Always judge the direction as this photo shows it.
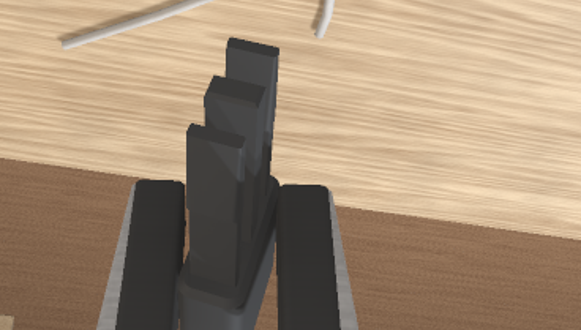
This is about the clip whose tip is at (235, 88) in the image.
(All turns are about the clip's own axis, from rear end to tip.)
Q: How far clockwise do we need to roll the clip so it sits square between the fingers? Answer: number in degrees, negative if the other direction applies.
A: -16
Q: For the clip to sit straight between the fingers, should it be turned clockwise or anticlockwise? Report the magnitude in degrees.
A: 16° anticlockwise
